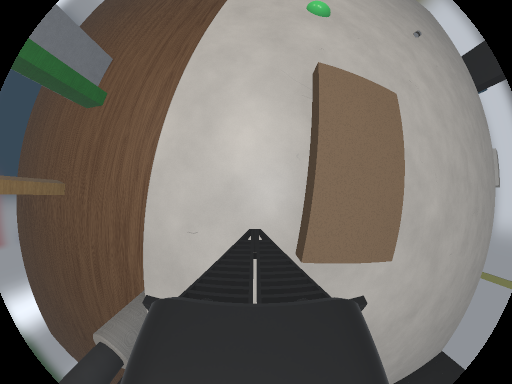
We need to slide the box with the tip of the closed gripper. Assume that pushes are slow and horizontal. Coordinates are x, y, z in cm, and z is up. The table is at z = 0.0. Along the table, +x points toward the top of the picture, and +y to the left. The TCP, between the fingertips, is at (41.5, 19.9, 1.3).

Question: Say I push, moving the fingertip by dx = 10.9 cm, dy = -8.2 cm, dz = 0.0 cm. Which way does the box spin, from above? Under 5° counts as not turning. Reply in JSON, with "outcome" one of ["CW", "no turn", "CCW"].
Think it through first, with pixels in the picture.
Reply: The push goes from (255, 231) to (345, 105).
In the picture, it goes mostly up.
The center of mass is at (362, 160).
The push's line passes left of the center of mass.
Pushing up, left of the center of mass, turns it clockwise.
Answer: {"outcome": "CW"}
